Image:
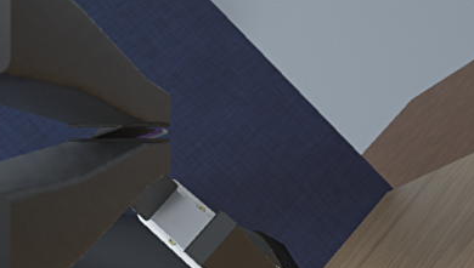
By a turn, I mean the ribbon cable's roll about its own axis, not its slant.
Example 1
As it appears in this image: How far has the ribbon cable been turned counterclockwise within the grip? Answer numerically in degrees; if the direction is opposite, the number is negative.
18.3

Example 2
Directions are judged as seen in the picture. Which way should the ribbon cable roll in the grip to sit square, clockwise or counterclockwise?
clockwise
